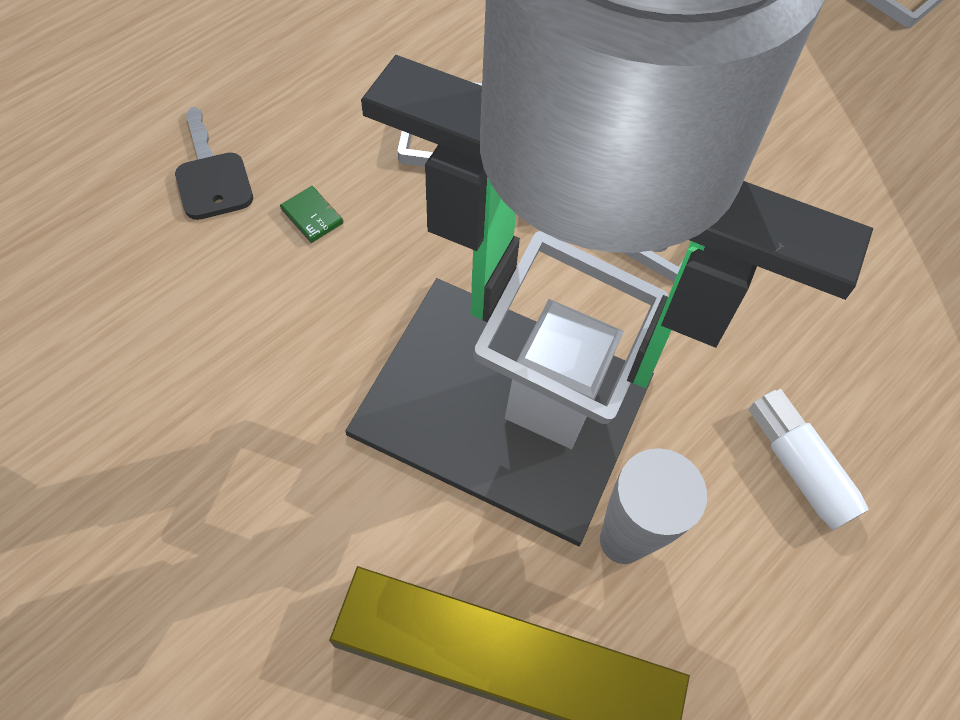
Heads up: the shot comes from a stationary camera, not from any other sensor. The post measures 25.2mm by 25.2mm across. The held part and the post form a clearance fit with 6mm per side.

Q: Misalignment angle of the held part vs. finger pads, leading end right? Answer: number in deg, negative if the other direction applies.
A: -8
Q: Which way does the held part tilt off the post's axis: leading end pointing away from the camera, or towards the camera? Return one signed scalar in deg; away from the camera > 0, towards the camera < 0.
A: 7
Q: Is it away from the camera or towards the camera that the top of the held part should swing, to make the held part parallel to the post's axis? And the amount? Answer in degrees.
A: 7° away
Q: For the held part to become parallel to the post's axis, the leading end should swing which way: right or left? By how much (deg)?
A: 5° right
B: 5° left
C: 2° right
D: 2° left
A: A
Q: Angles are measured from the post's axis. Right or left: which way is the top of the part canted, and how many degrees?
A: Right, 5 degrees
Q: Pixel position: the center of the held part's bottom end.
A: (569, 329)
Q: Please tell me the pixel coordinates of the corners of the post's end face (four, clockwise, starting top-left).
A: (553, 302), (616, 330), (590, 387), (524, 357)
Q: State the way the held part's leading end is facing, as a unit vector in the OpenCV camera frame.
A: [-0.10, 0.31, 0.94]
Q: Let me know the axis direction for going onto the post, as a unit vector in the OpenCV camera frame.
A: [-0.05, 0.44, 0.89]
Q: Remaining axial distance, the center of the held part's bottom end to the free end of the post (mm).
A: 7.8 mm
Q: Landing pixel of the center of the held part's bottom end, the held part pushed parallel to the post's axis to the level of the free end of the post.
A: (565, 341)
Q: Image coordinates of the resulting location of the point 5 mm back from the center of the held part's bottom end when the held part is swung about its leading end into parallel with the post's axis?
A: (572, 321)
